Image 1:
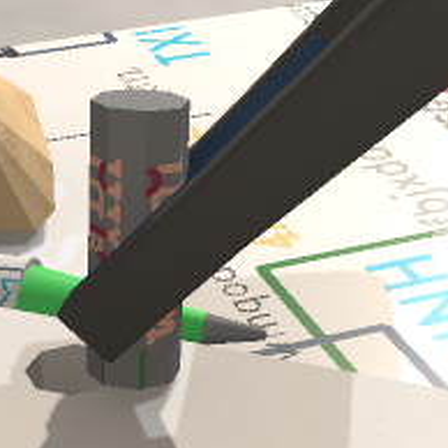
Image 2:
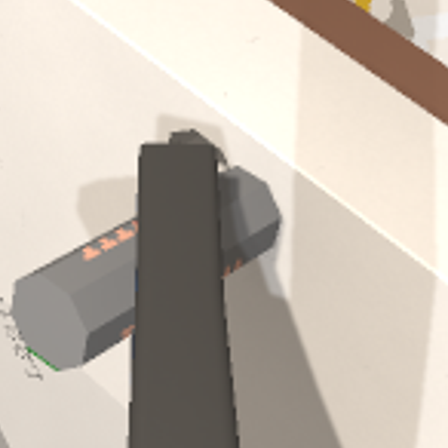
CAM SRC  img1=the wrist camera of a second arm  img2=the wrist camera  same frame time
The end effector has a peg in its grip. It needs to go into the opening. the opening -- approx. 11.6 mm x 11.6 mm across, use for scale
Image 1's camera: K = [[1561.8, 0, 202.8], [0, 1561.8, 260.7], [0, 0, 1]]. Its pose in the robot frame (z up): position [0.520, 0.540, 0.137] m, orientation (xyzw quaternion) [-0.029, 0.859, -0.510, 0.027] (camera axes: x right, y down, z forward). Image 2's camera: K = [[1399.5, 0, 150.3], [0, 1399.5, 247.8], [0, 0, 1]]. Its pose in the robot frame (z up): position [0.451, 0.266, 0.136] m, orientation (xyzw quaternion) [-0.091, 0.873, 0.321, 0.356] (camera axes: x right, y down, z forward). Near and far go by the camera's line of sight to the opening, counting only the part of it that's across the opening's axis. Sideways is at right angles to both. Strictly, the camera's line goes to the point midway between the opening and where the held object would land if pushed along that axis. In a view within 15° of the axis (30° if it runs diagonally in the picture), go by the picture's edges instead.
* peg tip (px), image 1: (133, 371)
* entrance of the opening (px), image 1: (72, 369)
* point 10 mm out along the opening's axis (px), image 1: (68, 301)
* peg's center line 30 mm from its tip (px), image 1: (139, 142)
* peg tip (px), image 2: (243, 210)
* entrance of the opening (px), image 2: (200, 170)
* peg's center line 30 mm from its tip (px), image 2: (80, 304)
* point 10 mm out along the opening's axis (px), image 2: (147, 207)
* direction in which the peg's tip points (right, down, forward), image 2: [0.65, -0.37, 0.66]
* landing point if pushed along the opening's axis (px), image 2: (249, 205)
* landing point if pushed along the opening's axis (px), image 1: (133, 378)

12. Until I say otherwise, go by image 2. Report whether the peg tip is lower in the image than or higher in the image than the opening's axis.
lower

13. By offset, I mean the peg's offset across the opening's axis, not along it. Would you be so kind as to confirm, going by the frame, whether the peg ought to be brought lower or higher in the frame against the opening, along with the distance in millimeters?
Higher, 7.3 mm

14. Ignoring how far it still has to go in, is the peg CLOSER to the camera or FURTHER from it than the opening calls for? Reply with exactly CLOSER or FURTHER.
CLOSER

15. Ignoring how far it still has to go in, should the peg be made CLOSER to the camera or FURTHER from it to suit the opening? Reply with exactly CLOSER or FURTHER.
FURTHER

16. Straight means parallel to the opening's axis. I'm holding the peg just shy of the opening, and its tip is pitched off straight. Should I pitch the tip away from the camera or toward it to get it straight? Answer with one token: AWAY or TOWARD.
TOWARD

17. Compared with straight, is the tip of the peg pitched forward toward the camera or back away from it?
The tip is pitched back away from the camera.

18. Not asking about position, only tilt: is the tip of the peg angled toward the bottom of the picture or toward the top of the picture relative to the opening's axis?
down

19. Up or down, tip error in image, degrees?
Down 5°

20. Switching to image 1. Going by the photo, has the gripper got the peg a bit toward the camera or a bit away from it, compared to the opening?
A bit toward the camera, 3.2 mm.

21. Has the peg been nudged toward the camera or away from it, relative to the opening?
Toward it
